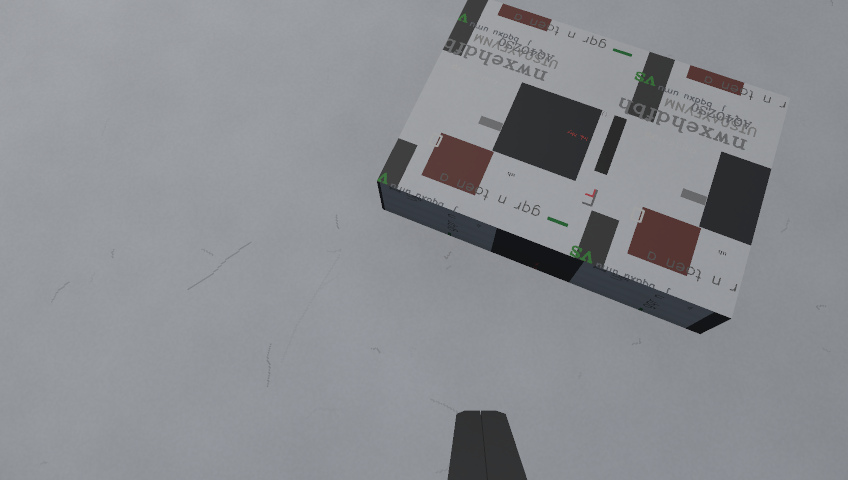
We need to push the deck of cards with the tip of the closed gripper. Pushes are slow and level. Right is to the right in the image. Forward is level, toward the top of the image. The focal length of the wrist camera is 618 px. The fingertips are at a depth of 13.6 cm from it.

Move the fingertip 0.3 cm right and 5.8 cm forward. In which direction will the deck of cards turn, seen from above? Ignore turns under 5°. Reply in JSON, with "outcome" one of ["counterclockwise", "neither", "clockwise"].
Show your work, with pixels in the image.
The push goes from [480, 419] to [483, 179].
In the image, it goes mostly up.
The center of mass is at [579, 155]. Projected to the push's height, it's at [582, 150].
The push's line passes left of the center of mass.
Pushing up, left of the center of mass, turns it clockwise.
Answer: {"outcome": "clockwise"}

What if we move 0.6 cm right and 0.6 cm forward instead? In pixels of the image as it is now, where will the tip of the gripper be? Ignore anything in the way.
[507, 390]
